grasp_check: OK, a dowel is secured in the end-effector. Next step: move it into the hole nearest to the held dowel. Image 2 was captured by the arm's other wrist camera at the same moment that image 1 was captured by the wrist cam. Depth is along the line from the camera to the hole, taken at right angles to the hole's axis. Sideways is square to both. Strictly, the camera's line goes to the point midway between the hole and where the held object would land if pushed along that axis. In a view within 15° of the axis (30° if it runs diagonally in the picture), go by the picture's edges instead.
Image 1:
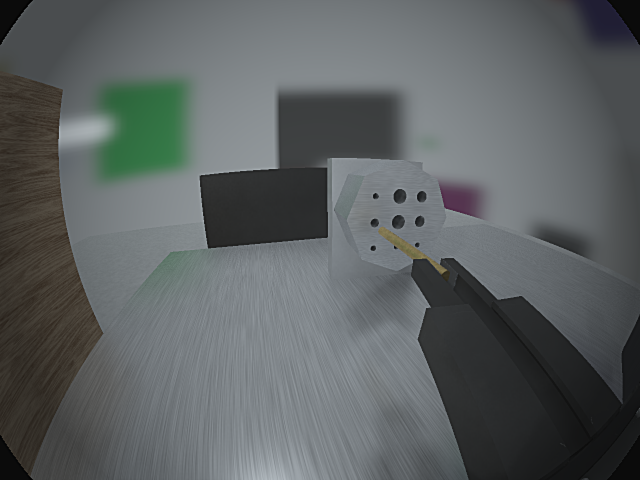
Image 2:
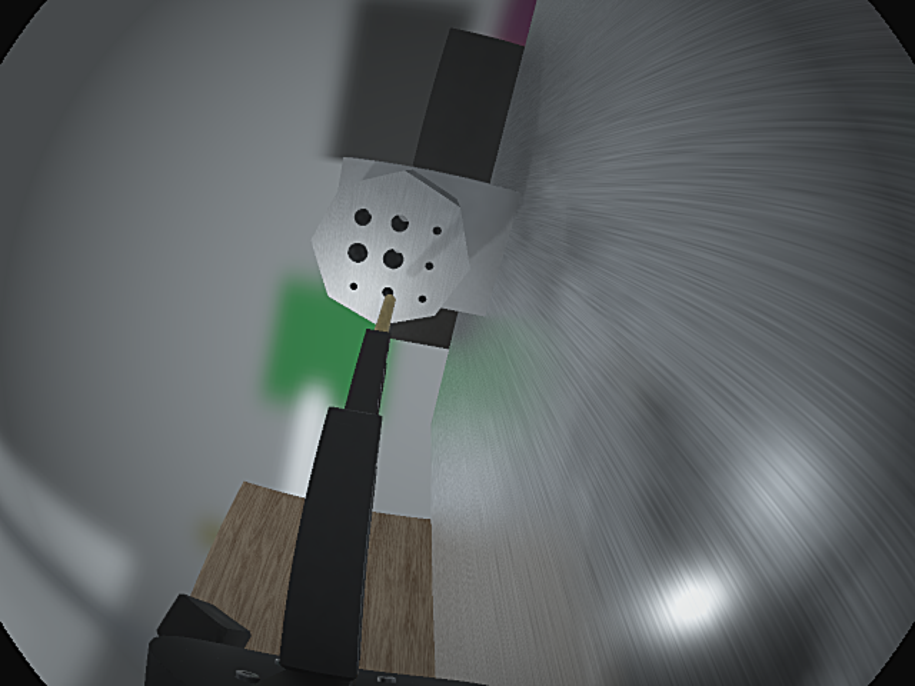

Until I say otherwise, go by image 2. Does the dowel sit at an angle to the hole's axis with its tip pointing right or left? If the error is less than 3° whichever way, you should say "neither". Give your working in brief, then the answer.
Tip at (390, 299)
30 mm back along its center line: (383, 321)
If it were straight, that would be at (381, 323)
The difference has a component of 1.5 px right
At about 2.02 px/mm, that's 1.5 / 2.02 = 0.7 mm
Its tail end leans asin(0.7 / 30) = 1° that way, so its tip points left
Answer: neither
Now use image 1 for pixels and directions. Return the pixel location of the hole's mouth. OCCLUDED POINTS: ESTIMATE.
(374, 222)
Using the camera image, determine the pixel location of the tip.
(382, 230)
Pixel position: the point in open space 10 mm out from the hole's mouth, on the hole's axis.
(379, 226)
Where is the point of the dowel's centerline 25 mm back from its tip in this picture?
(397, 242)
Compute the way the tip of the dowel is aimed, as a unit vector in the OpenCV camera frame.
[-0.19, -0.33, 0.93]
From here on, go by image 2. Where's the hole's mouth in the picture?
(387, 292)
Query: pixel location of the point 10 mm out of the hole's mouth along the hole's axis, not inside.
(385, 298)
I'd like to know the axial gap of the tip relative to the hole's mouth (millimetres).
12.9
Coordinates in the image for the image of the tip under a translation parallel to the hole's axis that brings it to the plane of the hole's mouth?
(393, 291)
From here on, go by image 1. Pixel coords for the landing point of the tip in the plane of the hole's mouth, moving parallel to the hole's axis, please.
(376, 226)
